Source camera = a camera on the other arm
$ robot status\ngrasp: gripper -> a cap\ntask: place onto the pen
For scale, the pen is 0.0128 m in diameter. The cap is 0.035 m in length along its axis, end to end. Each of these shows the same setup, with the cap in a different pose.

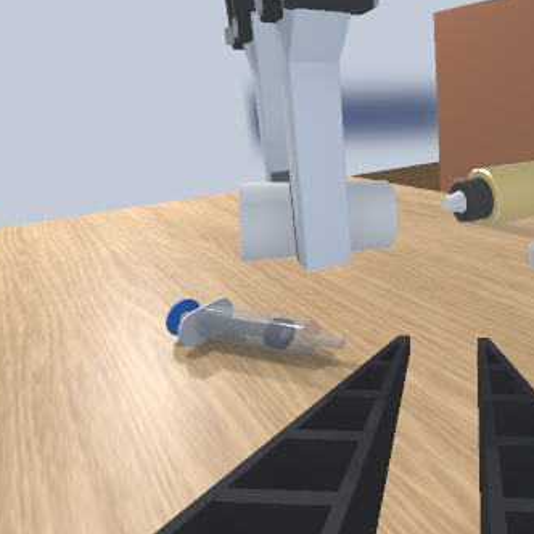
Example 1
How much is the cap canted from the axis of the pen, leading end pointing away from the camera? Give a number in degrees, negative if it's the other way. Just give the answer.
-4.1
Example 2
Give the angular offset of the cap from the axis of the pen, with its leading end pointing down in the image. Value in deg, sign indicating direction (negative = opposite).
6.7
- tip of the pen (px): (446, 204)

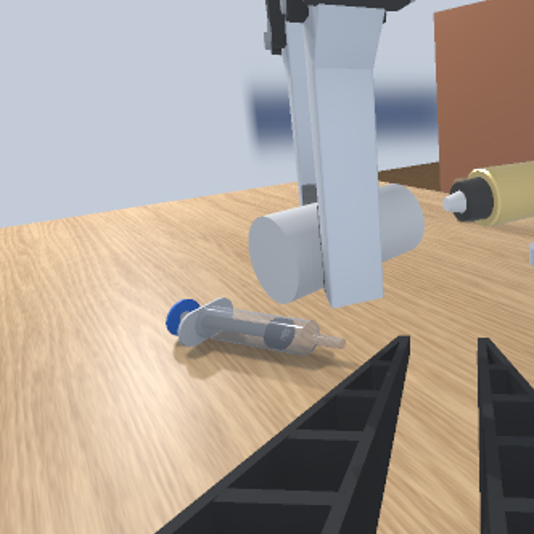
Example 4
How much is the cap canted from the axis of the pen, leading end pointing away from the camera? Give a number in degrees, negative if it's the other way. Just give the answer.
17.2
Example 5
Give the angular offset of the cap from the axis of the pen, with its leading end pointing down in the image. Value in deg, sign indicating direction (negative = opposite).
-6.0
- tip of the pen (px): (446, 204)

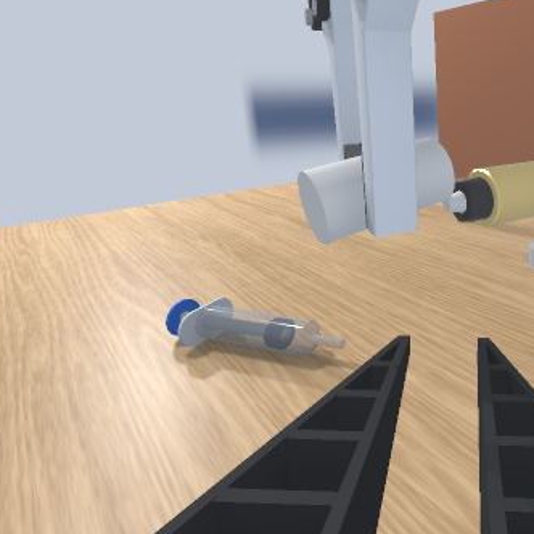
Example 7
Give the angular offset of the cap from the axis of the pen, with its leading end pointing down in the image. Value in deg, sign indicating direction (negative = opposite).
-9.0
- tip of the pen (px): (446, 204)

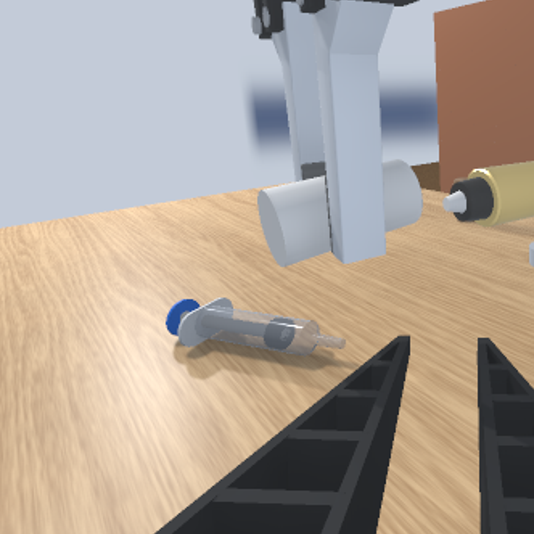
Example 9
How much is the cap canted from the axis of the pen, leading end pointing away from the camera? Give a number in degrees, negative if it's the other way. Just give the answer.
2.9
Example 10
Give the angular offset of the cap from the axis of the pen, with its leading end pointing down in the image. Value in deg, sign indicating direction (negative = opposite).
-6.2
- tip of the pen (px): (446, 204)

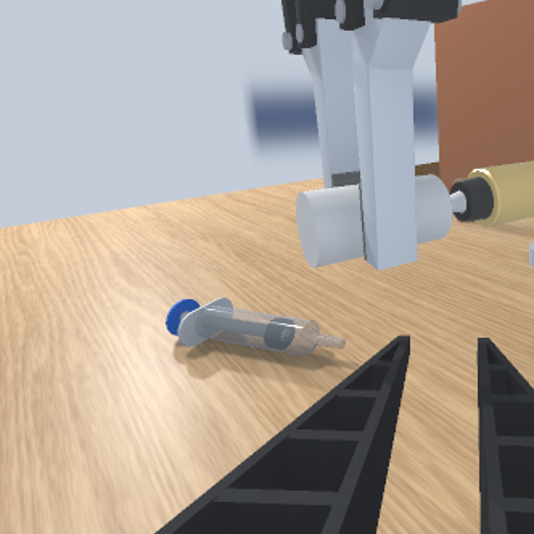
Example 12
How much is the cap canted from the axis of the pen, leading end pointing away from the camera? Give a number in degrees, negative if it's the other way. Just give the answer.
0.0
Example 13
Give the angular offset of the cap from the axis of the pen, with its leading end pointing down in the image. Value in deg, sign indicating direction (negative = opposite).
0.0
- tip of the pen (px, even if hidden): (446, 204)
